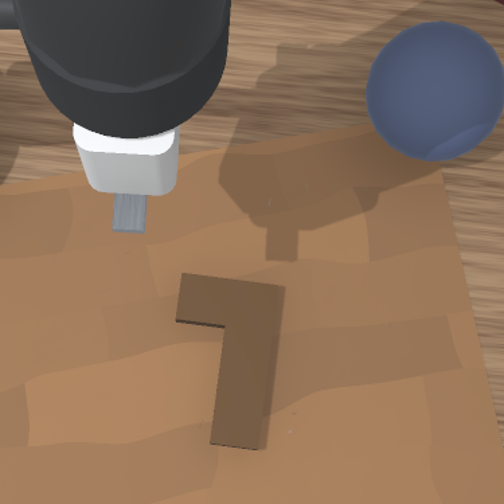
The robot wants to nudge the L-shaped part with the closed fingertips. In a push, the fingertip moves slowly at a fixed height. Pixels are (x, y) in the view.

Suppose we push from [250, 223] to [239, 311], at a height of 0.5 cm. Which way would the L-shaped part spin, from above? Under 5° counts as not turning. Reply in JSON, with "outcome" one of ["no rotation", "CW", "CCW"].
{"outcome": "no rotation"}
